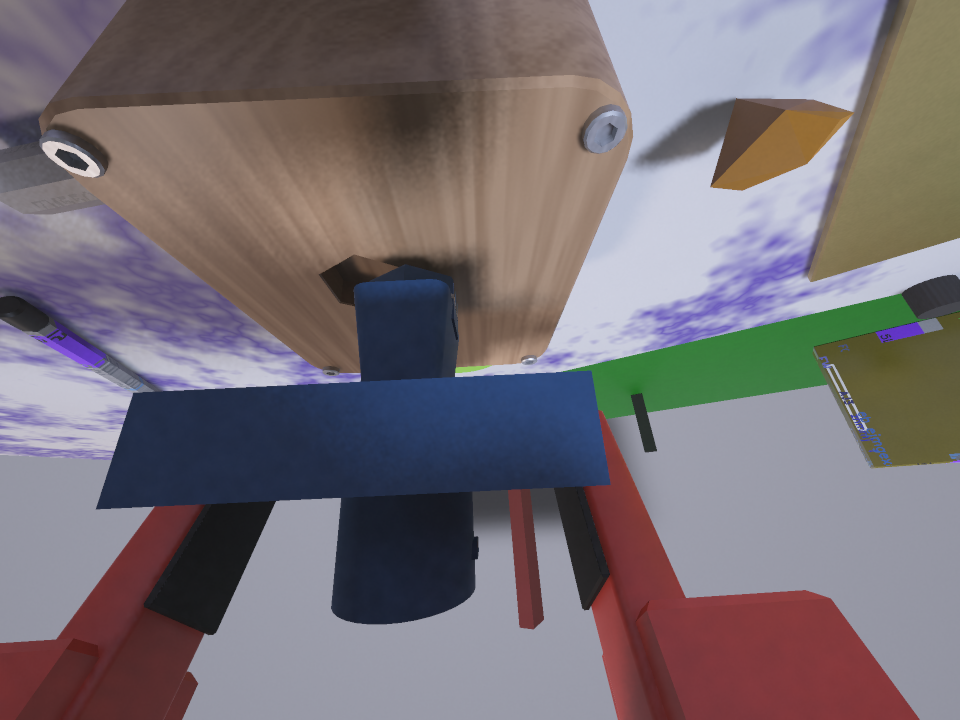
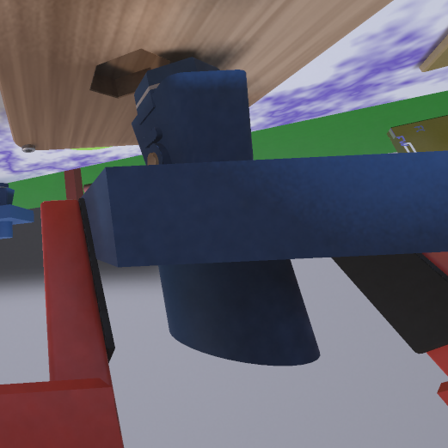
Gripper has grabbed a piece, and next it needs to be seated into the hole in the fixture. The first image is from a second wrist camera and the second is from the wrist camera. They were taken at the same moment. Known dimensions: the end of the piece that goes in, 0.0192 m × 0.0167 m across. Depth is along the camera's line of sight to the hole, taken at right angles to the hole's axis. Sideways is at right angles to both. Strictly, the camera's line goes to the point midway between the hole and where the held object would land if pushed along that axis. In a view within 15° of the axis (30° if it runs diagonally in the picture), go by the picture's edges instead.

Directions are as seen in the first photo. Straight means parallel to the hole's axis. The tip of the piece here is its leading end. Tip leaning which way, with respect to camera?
Toward the camera.
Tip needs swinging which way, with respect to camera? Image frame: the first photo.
Away from the camera.
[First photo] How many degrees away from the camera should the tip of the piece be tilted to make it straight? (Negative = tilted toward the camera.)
3°
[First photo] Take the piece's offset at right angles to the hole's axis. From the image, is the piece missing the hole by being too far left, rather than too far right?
No
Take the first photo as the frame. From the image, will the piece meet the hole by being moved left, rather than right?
Yes
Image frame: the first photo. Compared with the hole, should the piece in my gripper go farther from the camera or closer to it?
It should go farther from the camera.
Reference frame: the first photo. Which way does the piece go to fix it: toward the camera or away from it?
Away from the camera, 4.7 mm.
